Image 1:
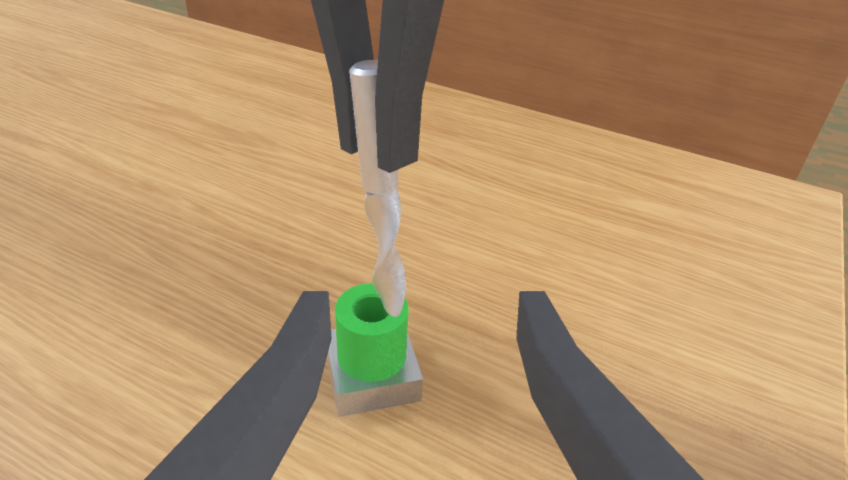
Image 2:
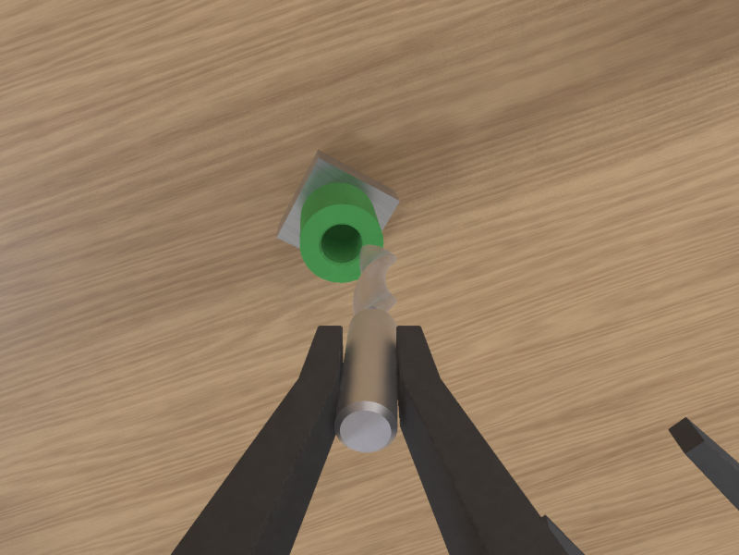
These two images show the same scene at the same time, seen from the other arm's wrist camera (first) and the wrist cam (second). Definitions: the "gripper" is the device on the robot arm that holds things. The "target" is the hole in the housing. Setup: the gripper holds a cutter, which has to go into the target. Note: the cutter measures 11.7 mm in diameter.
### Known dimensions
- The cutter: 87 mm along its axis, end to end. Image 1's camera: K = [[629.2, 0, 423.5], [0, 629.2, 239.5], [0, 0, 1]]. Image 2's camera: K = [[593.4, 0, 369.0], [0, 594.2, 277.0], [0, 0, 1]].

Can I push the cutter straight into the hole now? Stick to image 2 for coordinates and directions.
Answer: Not yet. Tilt the cutter's tail end 7.6° right, pivoting on its leading end. Move the cutter 10.7 mm left and 2.4 mm toward the camera. Then guide it straight in.
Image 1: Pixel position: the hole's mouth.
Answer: (371, 308)
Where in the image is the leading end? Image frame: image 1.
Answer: (391, 306)
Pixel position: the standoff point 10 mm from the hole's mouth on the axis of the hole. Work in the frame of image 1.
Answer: (371, 288)
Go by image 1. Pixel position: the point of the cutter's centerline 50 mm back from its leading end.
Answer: (380, 181)
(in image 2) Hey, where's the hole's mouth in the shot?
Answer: (341, 244)
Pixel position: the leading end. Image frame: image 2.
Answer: (378, 254)
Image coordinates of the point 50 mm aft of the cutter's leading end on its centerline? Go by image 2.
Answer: (372, 332)
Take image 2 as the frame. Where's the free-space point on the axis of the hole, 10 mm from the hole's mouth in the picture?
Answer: (343, 256)
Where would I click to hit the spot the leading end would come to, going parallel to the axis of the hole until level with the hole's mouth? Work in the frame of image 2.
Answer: (375, 244)
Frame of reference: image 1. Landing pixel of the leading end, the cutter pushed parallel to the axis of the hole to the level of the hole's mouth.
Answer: (391, 324)
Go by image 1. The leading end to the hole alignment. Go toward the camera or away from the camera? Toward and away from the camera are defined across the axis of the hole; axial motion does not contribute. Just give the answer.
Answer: away
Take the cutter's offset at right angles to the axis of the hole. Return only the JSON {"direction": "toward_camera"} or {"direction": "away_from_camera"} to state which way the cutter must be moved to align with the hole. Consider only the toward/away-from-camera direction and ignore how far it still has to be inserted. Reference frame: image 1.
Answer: {"direction": "away_from_camera"}
